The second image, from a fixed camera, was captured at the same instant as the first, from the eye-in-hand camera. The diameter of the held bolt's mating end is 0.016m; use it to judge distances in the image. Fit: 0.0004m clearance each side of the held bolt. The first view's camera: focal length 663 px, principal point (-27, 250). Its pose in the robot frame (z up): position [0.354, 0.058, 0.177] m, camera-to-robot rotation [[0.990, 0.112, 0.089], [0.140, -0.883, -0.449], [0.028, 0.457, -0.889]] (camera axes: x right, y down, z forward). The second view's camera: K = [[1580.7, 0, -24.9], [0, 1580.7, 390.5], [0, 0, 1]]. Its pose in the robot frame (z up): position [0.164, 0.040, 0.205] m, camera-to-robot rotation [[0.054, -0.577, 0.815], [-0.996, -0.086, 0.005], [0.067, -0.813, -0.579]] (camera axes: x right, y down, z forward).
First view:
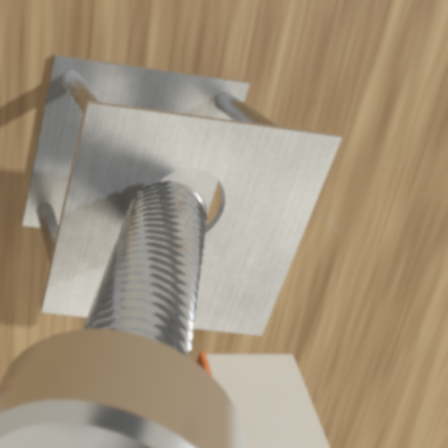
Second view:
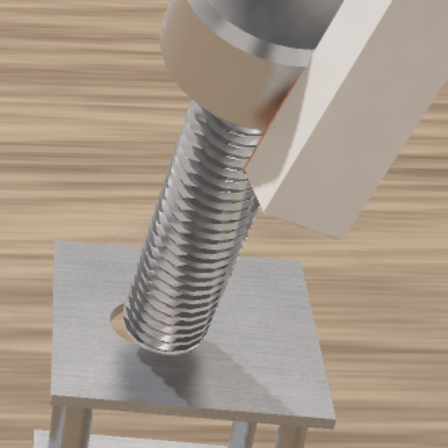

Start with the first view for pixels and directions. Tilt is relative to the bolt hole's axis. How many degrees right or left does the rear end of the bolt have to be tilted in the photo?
22° right.

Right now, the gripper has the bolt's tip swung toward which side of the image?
Right

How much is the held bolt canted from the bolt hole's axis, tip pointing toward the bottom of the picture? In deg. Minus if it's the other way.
-1

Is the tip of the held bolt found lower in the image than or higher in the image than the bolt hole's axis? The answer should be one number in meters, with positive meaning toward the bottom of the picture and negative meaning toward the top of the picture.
0.0003

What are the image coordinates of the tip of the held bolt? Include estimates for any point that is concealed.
(167, 214)

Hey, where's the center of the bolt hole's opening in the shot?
(185, 205)

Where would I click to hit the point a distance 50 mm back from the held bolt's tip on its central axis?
(132, 353)

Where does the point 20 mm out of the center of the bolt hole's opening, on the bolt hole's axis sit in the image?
(219, 248)

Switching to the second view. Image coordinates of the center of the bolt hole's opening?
(155, 323)

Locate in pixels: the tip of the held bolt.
(164, 321)

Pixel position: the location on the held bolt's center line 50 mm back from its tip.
(233, 133)

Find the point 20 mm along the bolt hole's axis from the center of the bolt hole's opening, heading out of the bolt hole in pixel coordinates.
(170, 228)

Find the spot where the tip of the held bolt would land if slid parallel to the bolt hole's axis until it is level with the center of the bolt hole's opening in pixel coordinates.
(161, 338)

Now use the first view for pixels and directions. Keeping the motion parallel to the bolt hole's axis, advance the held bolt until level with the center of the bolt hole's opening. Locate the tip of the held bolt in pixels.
(162, 207)

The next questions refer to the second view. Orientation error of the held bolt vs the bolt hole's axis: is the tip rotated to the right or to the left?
left

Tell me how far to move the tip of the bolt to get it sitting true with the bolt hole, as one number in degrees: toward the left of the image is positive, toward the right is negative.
-7°
